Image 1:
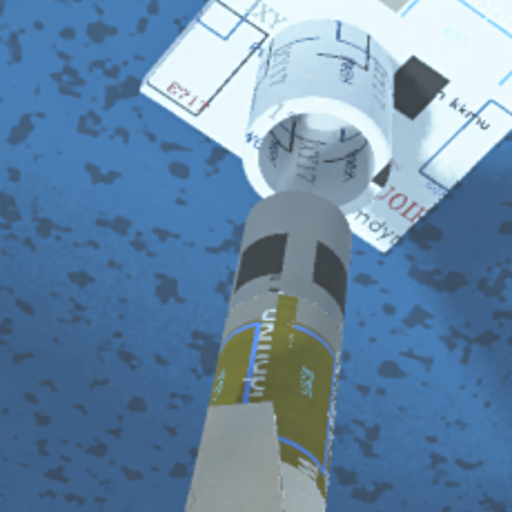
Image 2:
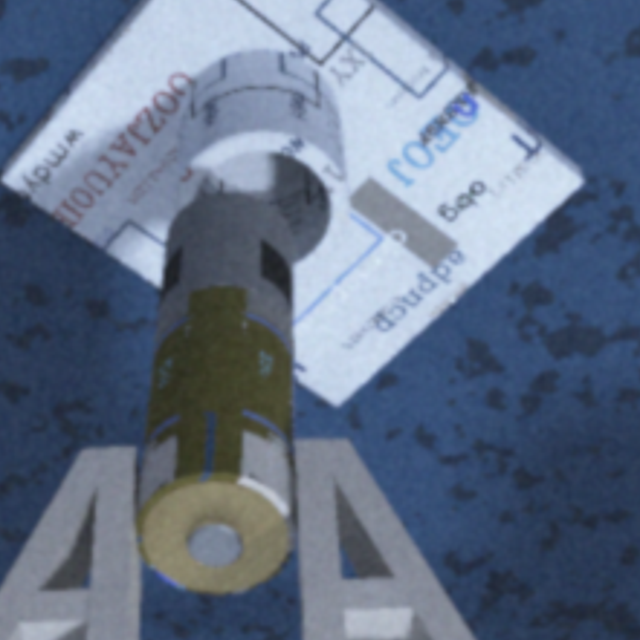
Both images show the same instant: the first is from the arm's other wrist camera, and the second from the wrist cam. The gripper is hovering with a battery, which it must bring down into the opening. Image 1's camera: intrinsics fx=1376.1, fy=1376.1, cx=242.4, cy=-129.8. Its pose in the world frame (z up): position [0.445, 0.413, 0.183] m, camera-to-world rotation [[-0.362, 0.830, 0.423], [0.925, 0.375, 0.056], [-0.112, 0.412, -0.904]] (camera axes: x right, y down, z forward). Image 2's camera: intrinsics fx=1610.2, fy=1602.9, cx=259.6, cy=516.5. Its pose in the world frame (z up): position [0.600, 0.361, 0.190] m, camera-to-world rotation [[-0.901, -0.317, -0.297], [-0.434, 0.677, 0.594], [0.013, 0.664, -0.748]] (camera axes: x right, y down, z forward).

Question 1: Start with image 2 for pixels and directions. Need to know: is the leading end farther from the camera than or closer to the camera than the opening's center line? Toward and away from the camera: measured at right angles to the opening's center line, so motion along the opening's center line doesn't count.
Closer

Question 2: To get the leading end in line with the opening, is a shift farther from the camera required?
Yes

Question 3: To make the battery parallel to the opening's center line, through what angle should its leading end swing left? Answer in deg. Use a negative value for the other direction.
1

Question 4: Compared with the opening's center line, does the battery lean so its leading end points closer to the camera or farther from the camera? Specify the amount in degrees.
Farther, 1°
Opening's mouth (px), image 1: (316, 161)
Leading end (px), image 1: (298, 231)
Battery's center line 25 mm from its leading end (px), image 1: (277, 373)
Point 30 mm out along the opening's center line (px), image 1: (300, 313)
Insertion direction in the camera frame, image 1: [0.11, -0.41, 0.90]
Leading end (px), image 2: (229, 246)
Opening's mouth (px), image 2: (261, 212)
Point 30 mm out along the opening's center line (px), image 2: (265, 363)
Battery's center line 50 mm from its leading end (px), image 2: (215, 538)
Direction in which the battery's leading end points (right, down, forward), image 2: [0.01, -0.64, 0.76]
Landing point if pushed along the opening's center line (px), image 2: (229, 199)
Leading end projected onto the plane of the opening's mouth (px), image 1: (304, 183)

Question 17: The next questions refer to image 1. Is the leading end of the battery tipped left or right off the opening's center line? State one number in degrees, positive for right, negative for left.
1

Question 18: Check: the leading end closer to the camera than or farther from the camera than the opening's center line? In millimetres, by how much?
Farther, 4 mm
